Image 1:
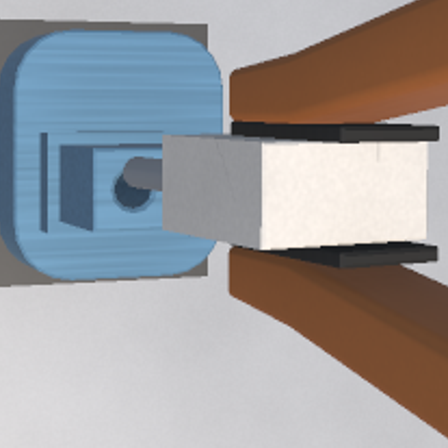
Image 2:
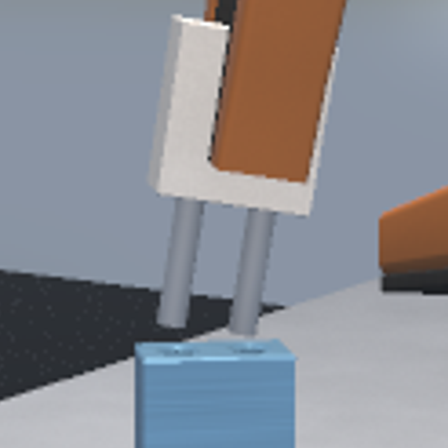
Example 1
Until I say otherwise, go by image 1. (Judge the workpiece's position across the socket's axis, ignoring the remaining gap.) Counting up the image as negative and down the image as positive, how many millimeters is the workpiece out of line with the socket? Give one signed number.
-2.7 mm
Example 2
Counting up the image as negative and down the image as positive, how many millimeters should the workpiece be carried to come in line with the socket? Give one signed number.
+2.7 mm
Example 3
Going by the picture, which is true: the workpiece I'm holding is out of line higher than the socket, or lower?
higher
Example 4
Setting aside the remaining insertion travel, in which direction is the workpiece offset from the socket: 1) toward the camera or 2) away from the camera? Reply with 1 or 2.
1
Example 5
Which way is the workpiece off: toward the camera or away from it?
Toward the camera, 1.2 mm.
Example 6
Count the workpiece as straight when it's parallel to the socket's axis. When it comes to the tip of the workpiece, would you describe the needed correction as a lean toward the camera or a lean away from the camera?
Away
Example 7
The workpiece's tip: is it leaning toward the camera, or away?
toward
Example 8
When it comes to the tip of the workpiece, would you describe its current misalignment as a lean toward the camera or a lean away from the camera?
Toward
